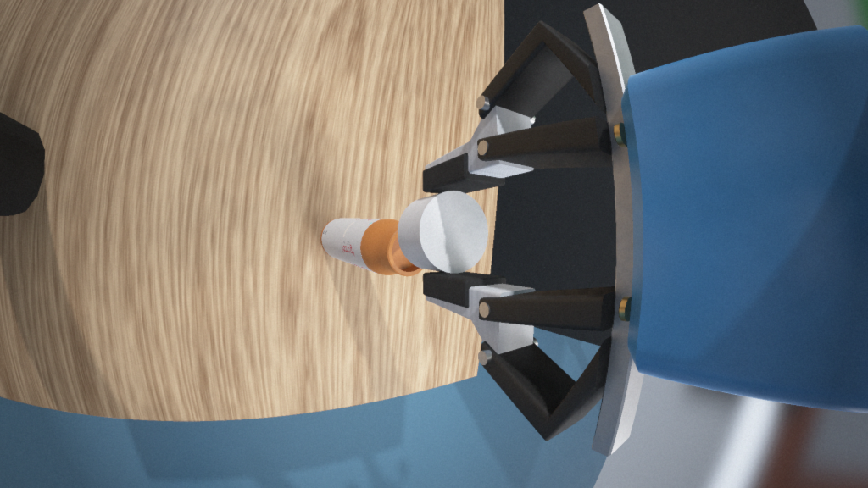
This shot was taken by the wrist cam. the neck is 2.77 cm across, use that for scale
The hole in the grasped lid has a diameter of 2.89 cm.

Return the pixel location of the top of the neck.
[410, 251]
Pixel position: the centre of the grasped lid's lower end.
[430, 233]
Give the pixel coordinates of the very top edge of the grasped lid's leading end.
[434, 197]
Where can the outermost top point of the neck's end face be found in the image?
[413, 226]
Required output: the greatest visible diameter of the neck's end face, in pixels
49
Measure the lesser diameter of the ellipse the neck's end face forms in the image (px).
41
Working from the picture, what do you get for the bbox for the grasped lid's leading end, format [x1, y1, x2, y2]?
[397, 197, 460, 269]
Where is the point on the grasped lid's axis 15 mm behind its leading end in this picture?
[448, 232]
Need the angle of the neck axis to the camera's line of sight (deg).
33
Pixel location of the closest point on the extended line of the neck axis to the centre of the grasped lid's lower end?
[442, 256]
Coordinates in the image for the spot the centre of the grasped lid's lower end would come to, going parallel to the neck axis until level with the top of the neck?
[399, 230]
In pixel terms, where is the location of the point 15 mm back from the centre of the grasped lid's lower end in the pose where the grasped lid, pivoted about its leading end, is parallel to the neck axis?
[452, 235]
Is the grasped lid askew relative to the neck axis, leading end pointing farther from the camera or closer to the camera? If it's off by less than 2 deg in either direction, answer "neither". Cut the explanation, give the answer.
Farther
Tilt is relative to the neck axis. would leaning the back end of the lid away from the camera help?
yes
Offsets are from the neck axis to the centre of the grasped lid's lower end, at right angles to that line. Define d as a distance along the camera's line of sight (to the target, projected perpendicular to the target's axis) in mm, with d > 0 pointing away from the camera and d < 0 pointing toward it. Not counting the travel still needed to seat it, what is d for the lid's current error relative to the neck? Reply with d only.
-8.4
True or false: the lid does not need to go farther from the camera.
False
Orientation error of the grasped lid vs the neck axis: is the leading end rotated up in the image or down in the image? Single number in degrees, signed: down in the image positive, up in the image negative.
3
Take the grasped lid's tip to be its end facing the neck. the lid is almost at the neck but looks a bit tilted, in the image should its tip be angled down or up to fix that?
its tip should be angled up.
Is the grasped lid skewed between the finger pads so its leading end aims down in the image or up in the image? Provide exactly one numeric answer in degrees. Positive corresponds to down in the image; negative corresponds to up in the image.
0
